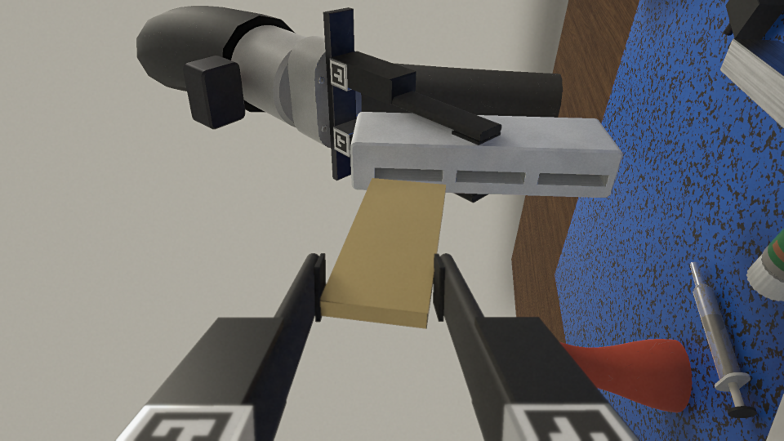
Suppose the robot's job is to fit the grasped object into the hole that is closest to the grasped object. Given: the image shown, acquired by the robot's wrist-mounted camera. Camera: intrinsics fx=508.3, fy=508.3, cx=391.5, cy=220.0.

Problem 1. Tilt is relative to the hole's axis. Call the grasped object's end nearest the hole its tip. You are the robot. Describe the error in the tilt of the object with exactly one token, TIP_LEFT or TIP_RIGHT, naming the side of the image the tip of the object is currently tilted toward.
TIP_RIGHT

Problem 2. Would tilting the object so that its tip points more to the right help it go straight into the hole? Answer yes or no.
no

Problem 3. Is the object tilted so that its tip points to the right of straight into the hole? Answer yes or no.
yes

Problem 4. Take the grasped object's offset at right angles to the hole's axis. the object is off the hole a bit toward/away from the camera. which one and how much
toward, 7.3 mm

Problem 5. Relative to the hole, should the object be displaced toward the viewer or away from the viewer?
Away from the viewer

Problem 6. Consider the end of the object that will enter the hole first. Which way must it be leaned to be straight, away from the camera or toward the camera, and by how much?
Toward the camera, 3.7°

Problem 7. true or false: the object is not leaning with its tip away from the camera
false
